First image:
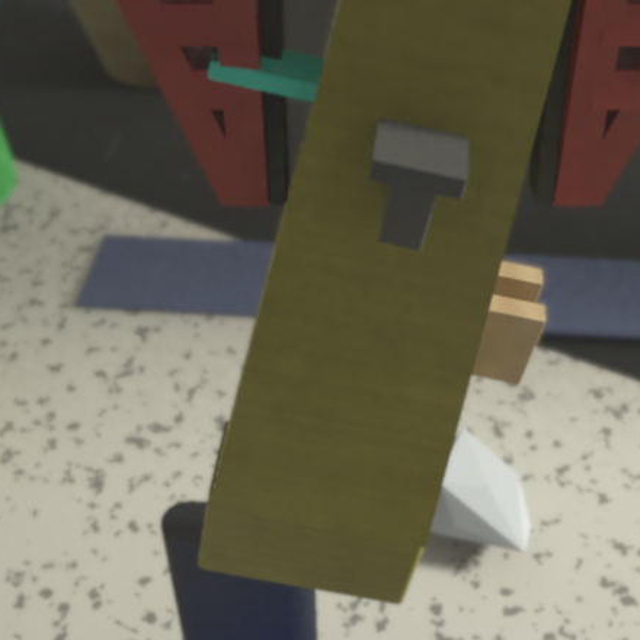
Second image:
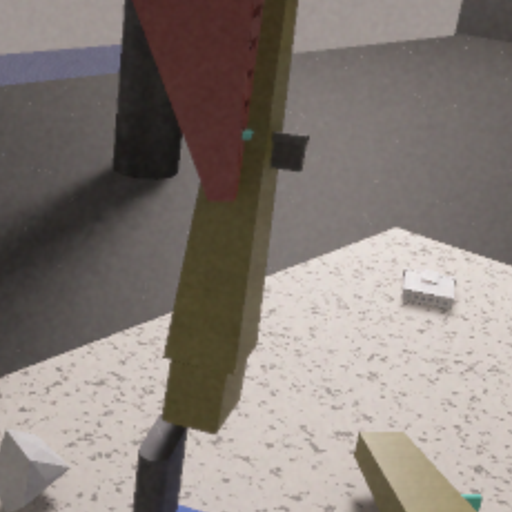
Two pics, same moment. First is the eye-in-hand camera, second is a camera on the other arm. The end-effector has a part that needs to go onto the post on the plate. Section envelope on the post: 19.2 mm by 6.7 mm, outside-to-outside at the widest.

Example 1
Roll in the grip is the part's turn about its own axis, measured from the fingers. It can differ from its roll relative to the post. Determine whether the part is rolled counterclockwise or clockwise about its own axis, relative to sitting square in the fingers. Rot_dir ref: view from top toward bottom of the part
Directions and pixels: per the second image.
clockwise
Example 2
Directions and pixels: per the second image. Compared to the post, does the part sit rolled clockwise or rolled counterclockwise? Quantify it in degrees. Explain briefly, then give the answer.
Across its bottom, its midline runs from (176, 402) to (229, 416)
Matched to the post, that would run from (175, 403) to (229, 416)
So it's rolled about 1° clockwise
So: clockwise, 1°
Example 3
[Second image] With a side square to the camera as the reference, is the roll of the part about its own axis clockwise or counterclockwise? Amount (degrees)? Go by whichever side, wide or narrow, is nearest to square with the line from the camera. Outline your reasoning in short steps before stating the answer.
Across its bottom, its midline runs from (176, 402) to (229, 416)
Square to the camera, that would run from (175, 404) to (229, 414)
So it's rolled about 11° clockwise
So: clockwise, 11°
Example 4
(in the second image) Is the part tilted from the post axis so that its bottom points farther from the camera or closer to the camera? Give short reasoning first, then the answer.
If it were straight, the part would be seen about 58° from end-on
It's seen about 69° from end-on
Its top leans 69 - 58 = 11° farther from the camera, so its bottom points closer to the camera
So: closer
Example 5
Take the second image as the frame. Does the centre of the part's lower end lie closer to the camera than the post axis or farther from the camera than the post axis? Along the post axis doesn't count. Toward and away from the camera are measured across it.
farther
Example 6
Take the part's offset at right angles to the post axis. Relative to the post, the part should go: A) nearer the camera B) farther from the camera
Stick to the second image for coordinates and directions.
A
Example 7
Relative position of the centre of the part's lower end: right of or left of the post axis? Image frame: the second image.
right
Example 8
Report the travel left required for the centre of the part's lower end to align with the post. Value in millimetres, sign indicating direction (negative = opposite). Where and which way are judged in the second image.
7.2
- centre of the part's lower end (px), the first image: (306, 548)
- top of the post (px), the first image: (236, 523)
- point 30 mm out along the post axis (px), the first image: (215, 341)
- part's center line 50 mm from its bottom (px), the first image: (397, 199)
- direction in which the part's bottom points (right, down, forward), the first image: [-0.19, 0.69, 0.70]
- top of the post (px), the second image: (164, 435)
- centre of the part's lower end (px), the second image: (202, 409)
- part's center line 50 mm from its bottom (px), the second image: (240, 178)
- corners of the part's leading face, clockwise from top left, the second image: (190, 386), (241, 399), (216, 436), (159, 421)
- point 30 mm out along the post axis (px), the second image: (179, 306)
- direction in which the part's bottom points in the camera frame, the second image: [-0.12, 0.97, 0.23]
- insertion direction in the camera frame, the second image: [-0.06, 0.92, 0.40]
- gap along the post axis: 2.6 mm
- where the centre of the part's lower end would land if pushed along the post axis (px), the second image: (200, 420)
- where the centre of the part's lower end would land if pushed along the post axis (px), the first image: (306, 562)
